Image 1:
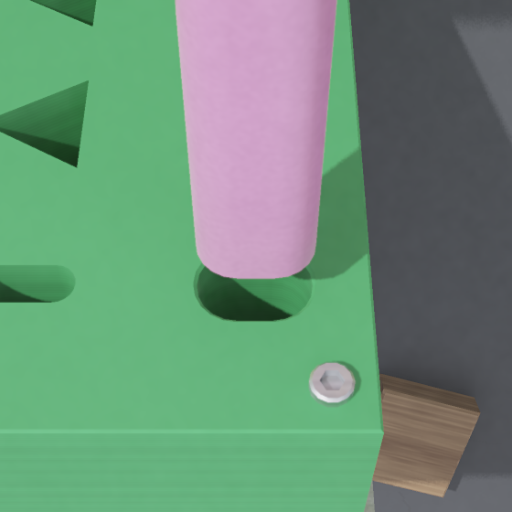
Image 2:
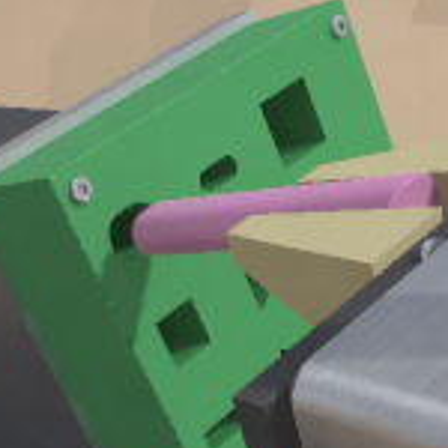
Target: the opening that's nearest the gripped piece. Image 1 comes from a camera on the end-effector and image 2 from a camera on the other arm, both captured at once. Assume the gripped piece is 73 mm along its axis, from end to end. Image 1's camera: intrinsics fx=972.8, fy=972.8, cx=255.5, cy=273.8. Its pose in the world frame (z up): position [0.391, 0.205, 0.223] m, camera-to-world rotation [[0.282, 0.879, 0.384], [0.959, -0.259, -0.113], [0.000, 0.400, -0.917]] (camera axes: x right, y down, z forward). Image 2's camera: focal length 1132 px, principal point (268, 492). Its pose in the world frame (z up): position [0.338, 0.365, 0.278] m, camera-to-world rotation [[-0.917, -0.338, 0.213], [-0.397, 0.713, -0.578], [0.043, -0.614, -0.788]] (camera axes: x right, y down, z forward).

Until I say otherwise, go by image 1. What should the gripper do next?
It's lined up and straight, so slide it straight in.
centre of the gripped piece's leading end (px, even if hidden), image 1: (255, 245)
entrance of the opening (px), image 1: (254, 283)
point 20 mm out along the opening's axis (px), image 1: (254, 176)
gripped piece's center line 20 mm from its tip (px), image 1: (255, 123)
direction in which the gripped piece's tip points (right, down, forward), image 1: [0.00, 0.56, 0.83]
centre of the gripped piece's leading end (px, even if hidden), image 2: (156, 228)
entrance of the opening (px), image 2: (135, 230)
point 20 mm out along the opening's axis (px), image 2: (191, 225)
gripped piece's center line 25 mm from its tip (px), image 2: (231, 222)
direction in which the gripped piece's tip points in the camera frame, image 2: [-0.67, -0.12, 0.73]
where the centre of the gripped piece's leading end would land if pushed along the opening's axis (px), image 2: (134, 230)
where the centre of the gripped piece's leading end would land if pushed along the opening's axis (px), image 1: (256, 283)
